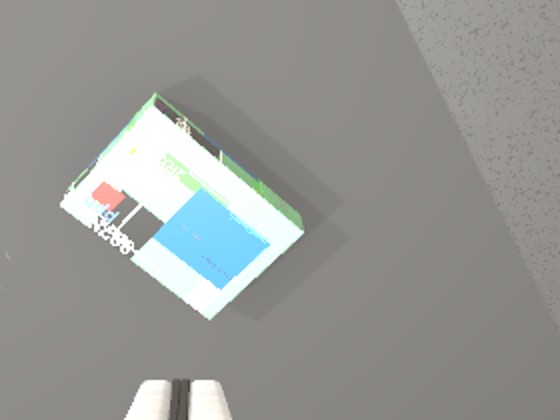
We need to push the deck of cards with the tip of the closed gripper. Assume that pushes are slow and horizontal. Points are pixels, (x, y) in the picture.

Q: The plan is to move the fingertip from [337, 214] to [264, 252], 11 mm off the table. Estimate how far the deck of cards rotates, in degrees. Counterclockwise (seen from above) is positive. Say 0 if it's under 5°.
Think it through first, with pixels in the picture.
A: In the picture, it goes mostly left.
The center of mass is at [183, 210].
The push's line passes below the center of mass.
Pushing left, below the center of mass, turns it clockwise.
Answer: -20
